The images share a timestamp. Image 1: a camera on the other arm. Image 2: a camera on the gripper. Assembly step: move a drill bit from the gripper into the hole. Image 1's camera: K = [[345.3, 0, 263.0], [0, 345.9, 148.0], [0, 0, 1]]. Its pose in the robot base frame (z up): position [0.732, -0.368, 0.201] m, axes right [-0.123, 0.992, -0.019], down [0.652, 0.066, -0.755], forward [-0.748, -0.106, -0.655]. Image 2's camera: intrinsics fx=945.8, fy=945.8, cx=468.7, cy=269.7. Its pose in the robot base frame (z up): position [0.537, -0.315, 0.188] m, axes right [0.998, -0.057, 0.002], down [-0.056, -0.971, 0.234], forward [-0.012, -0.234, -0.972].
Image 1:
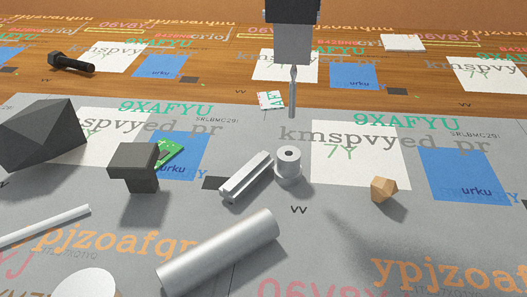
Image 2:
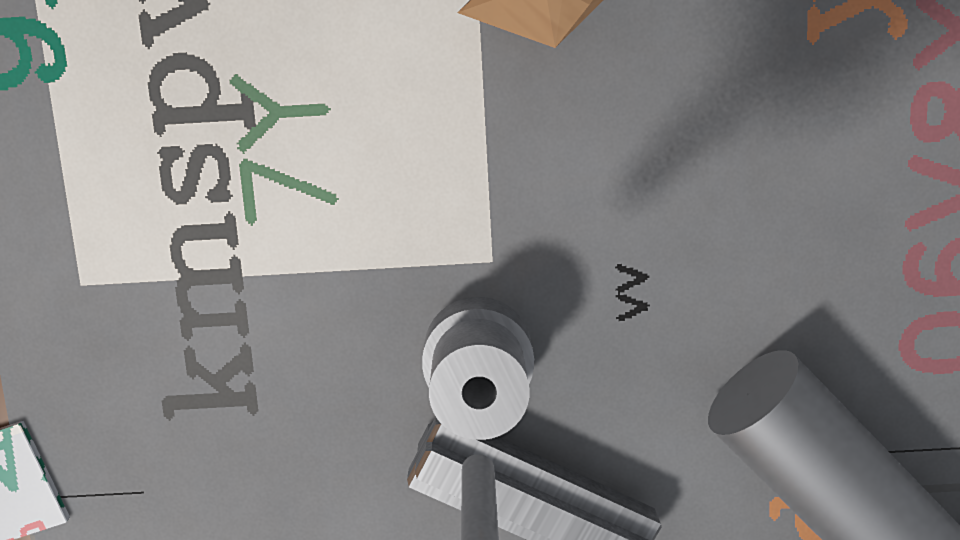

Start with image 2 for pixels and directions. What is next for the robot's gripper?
Move the drill bit 1.0 mm further from the camera. Then slide it straight in.
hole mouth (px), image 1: [288, 153]
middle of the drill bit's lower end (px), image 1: [291, 117]
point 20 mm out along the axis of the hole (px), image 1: [289, 132]
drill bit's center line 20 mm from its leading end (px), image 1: [292, 92]
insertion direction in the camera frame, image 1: [0.02, 0.76, 0.66]
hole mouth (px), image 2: [479, 393]
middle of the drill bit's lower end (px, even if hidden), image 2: [478, 467]
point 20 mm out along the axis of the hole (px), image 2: [480, 437]
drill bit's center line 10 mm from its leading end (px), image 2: [478, 499]
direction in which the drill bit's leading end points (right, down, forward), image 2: [0.00, -0.23, 0.97]
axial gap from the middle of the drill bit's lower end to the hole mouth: 33.2 mm
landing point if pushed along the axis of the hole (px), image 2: [476, 388]
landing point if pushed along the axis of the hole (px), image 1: [290, 152]
